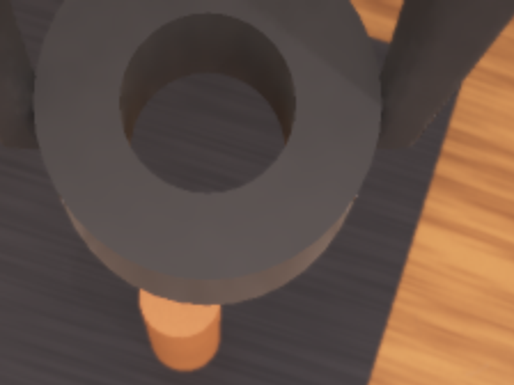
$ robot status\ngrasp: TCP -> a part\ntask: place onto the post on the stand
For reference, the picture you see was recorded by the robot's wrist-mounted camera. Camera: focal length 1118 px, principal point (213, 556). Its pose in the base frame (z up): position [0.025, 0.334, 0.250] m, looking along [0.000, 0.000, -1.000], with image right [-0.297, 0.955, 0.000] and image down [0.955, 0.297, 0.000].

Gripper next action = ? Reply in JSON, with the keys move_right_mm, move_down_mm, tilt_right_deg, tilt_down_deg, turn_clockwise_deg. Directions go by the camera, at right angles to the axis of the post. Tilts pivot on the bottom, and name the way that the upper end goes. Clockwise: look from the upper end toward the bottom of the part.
{"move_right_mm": -5.6, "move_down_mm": -1.1, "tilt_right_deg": 0, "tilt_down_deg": -3, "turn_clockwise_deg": 0}
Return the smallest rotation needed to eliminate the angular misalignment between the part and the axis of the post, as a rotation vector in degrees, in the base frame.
[1, -3, 0]
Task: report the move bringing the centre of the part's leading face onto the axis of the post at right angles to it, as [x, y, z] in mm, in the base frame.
[0.6, -5.7, 0.0]
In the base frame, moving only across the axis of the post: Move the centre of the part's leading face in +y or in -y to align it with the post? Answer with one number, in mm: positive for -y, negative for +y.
5.7
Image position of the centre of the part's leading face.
(207, 151)
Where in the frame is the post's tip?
(179, 297)
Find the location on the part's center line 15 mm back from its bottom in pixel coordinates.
(207, 108)
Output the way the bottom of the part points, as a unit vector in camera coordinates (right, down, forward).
[-0.01, -0.06, 1.00]
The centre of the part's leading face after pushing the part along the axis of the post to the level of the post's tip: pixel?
(209, 303)
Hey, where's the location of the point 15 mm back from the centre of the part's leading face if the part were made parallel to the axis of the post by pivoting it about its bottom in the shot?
(206, 99)
